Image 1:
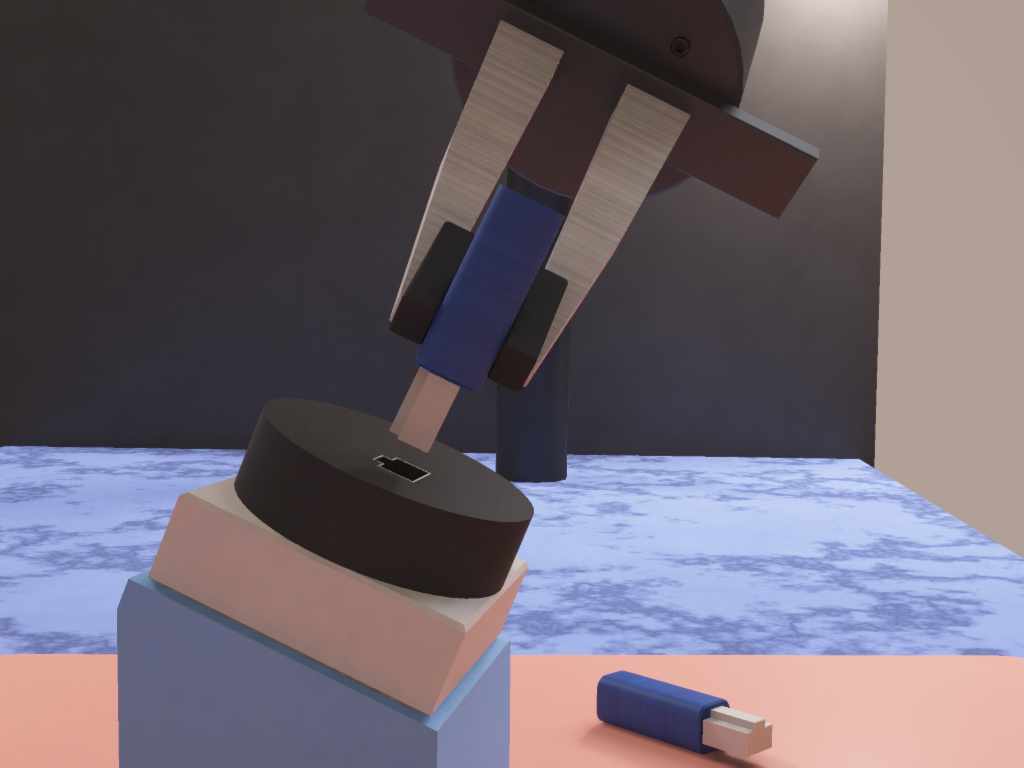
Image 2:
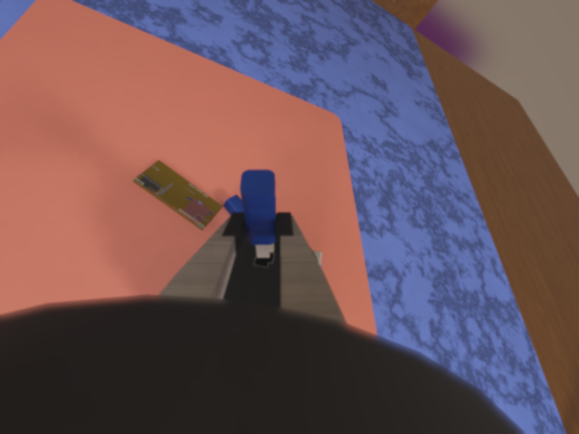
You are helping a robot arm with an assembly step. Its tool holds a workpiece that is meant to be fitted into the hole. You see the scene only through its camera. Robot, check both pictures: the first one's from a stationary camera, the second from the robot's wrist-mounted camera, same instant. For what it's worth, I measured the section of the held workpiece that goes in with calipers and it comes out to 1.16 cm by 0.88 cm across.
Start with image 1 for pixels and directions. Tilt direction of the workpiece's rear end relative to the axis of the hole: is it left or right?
Right

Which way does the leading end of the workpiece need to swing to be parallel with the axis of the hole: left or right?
Right

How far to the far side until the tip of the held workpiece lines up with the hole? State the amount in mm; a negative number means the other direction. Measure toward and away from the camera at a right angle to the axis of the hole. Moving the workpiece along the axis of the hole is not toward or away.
1.1

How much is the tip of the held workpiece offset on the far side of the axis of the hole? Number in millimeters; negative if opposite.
-1.1

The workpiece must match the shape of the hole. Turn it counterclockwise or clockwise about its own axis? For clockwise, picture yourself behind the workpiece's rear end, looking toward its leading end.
Clockwise
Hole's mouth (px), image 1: (404, 469)
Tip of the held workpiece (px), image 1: (414, 441)
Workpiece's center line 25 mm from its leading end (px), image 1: (469, 329)
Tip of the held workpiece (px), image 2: (263, 248)
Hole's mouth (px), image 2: (263, 256)
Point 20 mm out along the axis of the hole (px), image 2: (263, 236)
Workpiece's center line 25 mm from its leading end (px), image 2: (261, 222)
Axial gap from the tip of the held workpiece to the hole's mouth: 6.4 mm
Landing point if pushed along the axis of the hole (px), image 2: (263, 254)
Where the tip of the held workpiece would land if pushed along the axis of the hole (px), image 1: (402, 470)
